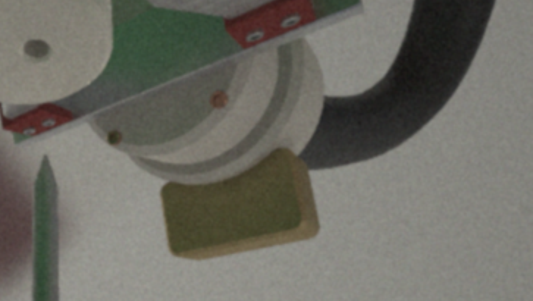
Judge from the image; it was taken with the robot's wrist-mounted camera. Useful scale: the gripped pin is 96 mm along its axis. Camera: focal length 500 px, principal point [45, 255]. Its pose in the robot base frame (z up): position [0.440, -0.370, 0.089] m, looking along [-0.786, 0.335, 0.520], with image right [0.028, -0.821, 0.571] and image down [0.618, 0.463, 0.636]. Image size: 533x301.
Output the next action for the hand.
Tilt the gripped pin's rear end 4 deg farther from the camera, pivoting on its tip. Move the gripped pin 1.9 mm left and 5.0 mm closer to the camera. Then push it straight in.
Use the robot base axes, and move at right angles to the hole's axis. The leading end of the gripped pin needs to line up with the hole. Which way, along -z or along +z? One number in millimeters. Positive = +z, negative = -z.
-4.5
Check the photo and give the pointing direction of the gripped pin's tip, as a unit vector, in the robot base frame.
[-0.87, -0.30, -0.39]
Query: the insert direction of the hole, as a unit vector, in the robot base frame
[-0.83, -0.34, -0.45]
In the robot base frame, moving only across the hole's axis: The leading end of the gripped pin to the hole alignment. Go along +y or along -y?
-y
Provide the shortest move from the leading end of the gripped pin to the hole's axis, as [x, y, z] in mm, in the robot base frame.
[2.7, -0.8, -4.5]
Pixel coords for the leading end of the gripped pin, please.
[45, 155]
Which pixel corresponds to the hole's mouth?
[36, 51]
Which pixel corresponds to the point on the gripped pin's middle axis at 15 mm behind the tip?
[45, 227]
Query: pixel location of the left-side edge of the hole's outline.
[22, 51]
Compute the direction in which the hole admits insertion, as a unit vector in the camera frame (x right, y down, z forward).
[0.00, -0.95, 0.30]
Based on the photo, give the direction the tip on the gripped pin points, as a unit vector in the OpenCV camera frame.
[0.00, -0.93, 0.37]
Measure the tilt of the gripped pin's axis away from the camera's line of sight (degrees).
57
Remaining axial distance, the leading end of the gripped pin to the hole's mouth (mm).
19.5 mm
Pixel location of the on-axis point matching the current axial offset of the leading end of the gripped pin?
[35, 141]
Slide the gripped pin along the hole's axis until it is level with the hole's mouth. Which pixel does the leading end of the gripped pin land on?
[45, 68]
